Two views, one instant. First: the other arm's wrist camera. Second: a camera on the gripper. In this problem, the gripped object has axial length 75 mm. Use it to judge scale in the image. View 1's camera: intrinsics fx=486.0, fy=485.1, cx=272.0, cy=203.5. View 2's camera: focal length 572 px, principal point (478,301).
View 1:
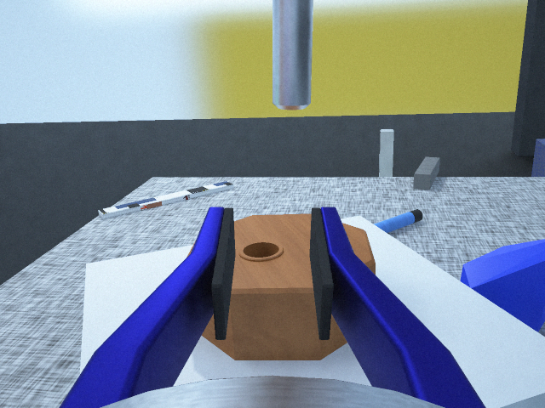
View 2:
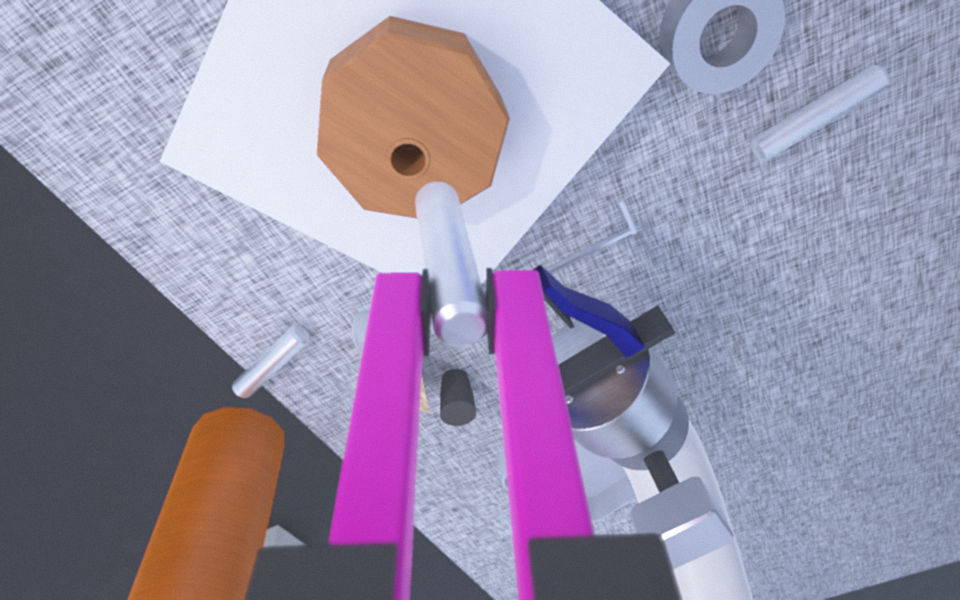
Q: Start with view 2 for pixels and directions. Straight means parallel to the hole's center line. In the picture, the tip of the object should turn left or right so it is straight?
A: right
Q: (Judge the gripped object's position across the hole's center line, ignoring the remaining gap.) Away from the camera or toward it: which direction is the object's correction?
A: Away from the camera.
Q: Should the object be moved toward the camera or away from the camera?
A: away from the camera
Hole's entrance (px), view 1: (261,249)
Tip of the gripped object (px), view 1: (291,107)
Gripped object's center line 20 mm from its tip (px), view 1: (292,57)
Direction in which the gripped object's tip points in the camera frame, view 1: [0.00, 0.93, 0.36]
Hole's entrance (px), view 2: (408,160)
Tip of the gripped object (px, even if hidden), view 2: (436,199)
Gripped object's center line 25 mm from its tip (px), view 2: (443,233)
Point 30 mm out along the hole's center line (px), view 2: (408,189)
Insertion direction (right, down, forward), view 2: [-0.09, -0.61, 0.79]
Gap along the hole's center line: 63 mm
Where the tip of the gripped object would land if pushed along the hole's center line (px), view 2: (431,134)
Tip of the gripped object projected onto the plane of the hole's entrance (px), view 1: (296,245)
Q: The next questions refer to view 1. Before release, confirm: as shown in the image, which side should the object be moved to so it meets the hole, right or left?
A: Left
